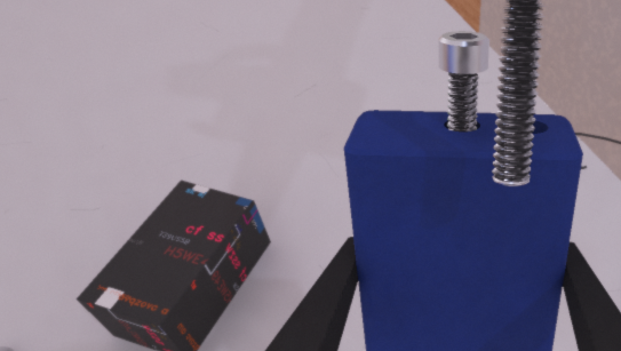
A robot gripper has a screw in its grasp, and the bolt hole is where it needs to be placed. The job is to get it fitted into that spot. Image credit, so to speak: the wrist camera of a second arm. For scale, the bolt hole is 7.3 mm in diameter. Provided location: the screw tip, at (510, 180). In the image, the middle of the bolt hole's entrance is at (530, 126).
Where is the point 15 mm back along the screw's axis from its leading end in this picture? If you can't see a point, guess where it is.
(518, 79)
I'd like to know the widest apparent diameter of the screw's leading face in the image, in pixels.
37
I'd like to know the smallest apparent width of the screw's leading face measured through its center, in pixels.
12
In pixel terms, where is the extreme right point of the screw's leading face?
(529, 181)
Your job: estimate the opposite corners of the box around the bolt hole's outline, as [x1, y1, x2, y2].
[511, 120, 548, 133]
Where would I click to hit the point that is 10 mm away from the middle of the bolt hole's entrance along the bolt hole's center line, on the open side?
(534, 76)
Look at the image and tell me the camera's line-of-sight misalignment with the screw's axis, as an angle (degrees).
71
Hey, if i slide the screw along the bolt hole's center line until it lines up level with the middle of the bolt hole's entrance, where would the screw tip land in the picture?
(509, 193)
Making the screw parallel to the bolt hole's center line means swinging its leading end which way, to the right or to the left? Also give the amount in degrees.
0°
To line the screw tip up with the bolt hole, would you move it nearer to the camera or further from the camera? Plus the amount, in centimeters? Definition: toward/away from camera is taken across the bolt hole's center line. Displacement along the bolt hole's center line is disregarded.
2.9 cm further
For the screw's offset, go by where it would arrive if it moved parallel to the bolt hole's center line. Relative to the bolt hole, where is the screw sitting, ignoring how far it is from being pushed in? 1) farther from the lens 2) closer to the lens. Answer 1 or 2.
2
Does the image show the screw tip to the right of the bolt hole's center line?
No
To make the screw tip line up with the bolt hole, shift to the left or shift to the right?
Right
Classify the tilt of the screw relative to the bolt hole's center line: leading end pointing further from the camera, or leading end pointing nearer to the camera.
Nearer
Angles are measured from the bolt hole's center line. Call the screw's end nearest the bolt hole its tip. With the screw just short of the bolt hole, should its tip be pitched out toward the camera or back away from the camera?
Back away from the camera
